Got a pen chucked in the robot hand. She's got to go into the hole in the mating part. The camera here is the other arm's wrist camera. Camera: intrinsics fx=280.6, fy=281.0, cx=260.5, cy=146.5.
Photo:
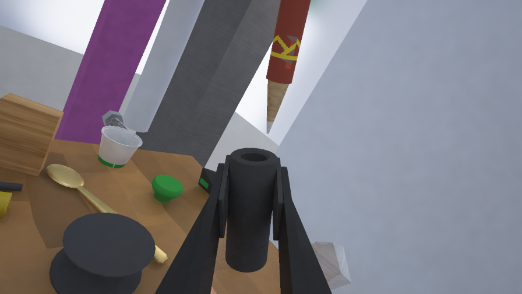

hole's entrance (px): (254, 155)
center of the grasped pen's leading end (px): (267, 133)
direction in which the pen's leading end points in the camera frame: [-0.18, 0.89, 0.42]
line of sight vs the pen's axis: 68°
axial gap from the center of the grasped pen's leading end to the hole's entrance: 9.1 mm
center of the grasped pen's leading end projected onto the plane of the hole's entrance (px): (265, 157)
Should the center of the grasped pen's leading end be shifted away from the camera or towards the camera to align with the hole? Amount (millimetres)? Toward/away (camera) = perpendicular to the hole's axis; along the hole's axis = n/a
away, 1.3 mm
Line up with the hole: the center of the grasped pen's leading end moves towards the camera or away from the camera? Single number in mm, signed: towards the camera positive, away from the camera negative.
-1.3
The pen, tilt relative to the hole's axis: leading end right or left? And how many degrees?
left, 6°
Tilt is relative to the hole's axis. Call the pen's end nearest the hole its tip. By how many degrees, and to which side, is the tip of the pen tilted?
6° to the left
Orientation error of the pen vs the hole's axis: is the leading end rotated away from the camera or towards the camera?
away
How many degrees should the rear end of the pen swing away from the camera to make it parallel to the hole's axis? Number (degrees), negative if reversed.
6
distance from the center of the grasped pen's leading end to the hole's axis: 4.3 mm
